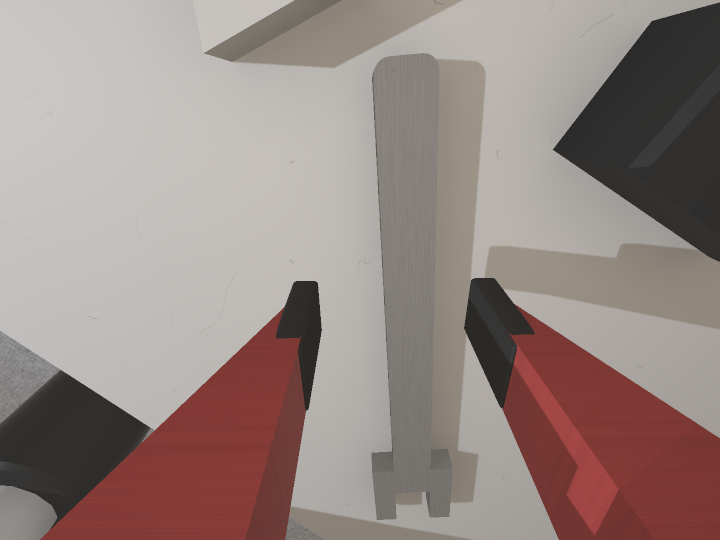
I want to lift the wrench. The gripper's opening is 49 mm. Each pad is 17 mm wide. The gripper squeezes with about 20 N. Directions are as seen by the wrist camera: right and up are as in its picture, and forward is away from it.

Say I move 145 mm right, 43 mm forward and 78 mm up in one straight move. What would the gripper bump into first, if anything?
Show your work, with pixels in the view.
Path of the gripper's tip: (393, 306) to (697, 127)
Height above the table: 53 mm to -20 mm
After 66 mm, a finger hits the mallet at (689, 211).
Answer: The mallet
